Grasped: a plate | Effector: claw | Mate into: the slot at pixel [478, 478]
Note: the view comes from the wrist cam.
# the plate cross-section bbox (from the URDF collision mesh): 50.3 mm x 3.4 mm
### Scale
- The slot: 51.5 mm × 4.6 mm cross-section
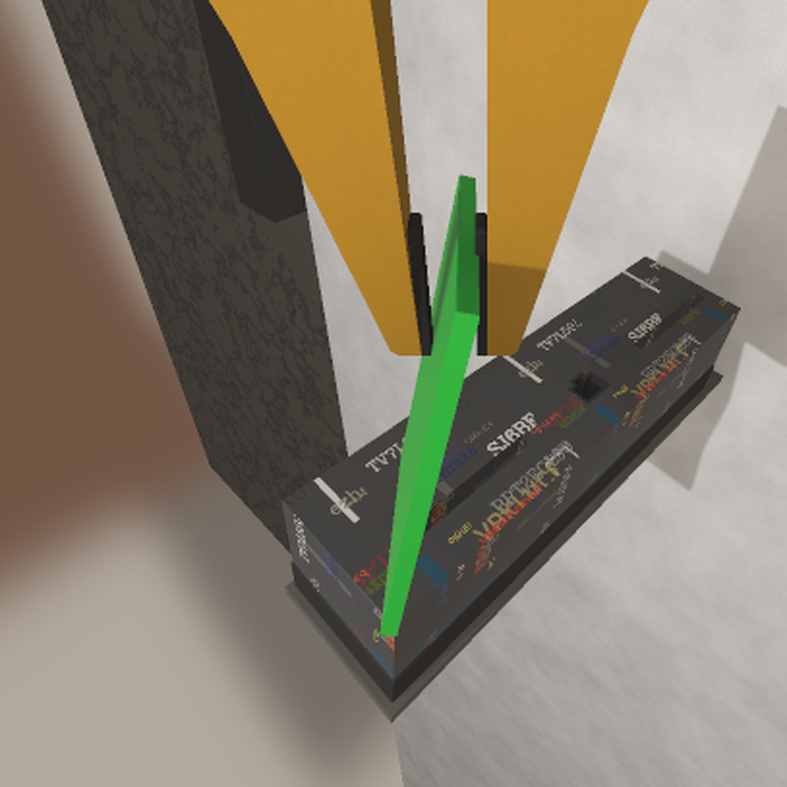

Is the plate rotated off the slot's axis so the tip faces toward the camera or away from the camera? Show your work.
If it were straight, the plate would be seen about 30° from end-on
It's seen about 37° from end-on
Its tail end leans 37 - 30 = 7° away from the camera, so its tip points toward the camera
Final answer: Toward
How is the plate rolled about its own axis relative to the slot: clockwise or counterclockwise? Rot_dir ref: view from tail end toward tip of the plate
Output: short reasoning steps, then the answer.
Across its tip, its midline runs from (392, 532) to (406, 533)
Matched to the slot, that would run from (394, 528) to (404, 537)
So it's rolled about 44° counterclockwise
Final answer: Counterclockwise
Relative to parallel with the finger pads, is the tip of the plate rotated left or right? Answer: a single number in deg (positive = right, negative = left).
-13
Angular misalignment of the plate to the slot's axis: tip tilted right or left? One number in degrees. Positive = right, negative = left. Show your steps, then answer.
Tip at (399, 532)
50 mm back along its center line: (436, 370)
If it were straight, that would be at (403, 389)
The difference has a component of 28.5 px right
At about 5.3 px/mm, that's 28.5 / 5.3 = 5.4 mm
Its tail end leans asin(5.4 / 50) = 6° that way, so its tip points left
Final answer: -6
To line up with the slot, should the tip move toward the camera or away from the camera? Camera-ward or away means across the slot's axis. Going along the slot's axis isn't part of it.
Away
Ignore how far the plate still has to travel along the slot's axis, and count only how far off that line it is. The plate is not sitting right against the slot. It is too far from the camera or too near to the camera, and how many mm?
Too near to the camera, by 35.8 mm.
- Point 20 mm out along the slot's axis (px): (485, 438)
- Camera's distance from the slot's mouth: 20.0 cm
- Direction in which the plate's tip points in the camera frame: [-0.22, 0.81, 0.54]
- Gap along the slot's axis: 26.1 mm
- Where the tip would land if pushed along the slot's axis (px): (397, 585)
